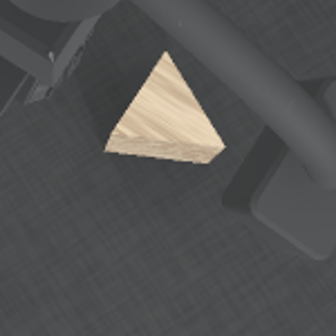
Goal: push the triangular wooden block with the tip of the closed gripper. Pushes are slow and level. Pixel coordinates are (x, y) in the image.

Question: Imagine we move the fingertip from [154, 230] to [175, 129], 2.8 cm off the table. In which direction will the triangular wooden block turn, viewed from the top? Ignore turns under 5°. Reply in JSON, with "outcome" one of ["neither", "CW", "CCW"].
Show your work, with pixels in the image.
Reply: In the image, it goes mostly up.
The center of mass is at [160, 120].
The push's line passes right of the center of mass.
Pushing up, right of the center of mass, turns it counterclockwise.
Answer: {"outcome": "CCW"}
